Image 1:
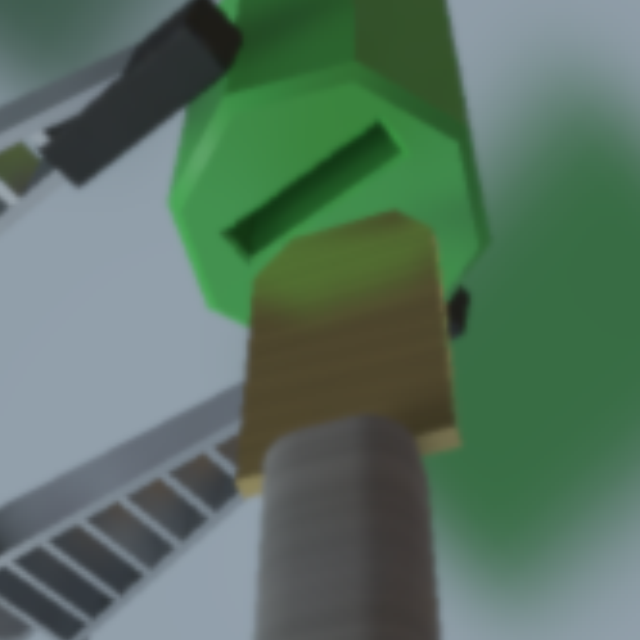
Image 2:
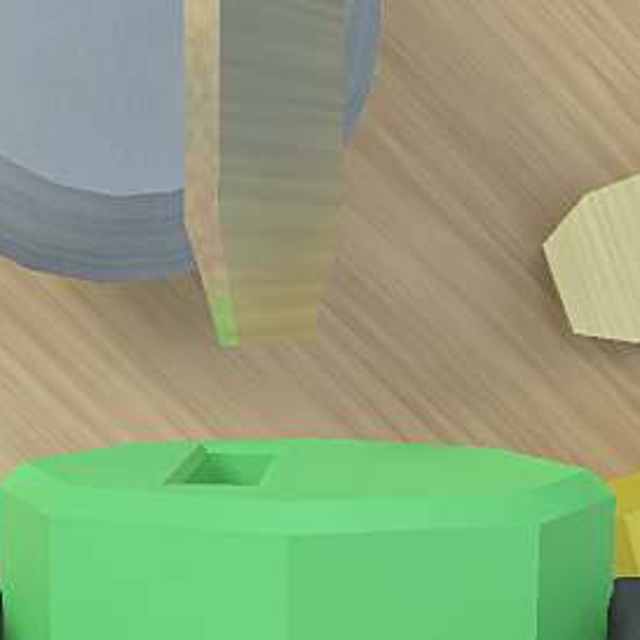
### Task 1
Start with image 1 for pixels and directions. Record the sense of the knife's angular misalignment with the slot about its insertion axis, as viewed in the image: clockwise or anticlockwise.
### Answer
clockwise

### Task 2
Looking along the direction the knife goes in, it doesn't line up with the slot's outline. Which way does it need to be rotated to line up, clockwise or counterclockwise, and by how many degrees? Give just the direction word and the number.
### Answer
counterclockwise 19.6

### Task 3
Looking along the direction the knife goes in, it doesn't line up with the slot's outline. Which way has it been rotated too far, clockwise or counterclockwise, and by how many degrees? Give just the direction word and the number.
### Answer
clockwise 19.6

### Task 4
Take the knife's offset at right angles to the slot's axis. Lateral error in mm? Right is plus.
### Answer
3.9 mm

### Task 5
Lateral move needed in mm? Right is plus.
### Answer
-3.9 mm
